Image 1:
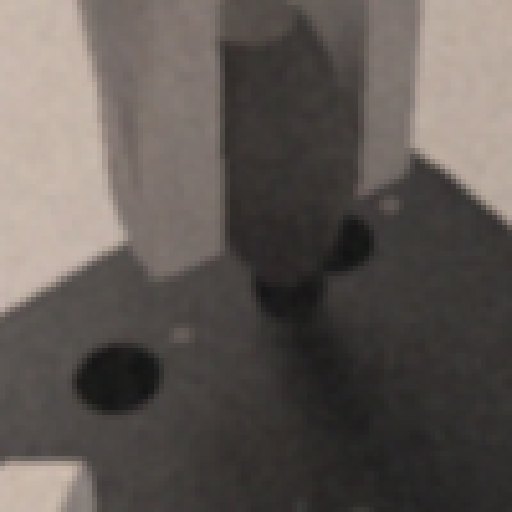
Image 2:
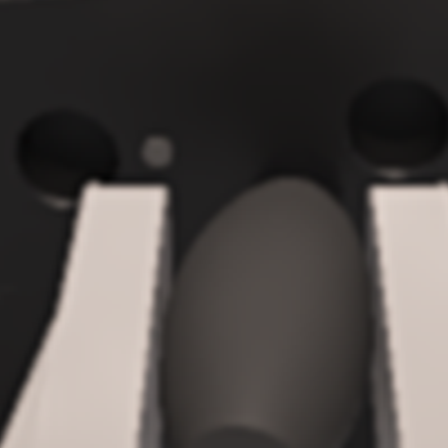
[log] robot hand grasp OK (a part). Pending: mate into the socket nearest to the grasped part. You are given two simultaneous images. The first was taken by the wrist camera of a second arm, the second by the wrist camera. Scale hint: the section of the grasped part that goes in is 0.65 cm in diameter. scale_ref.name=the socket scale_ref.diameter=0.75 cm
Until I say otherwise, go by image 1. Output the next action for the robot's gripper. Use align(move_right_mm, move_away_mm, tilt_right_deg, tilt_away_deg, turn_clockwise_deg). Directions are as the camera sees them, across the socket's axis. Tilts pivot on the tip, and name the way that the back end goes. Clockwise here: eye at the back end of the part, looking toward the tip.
align(4.2, 6.9, 3, 2, 0)
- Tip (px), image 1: [290, 292]
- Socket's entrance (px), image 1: [334, 242]
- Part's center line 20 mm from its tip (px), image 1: [270, 140]
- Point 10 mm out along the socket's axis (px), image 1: [332, 168]
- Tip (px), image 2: [298, 185]
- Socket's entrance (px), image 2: [398, 127]
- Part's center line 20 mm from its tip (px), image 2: [268, 337]
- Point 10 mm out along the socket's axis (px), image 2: [400, 194]
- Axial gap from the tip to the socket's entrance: 1.5 mm
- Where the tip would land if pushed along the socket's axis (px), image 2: [299, 176]
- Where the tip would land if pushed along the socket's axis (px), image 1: [291, 303]
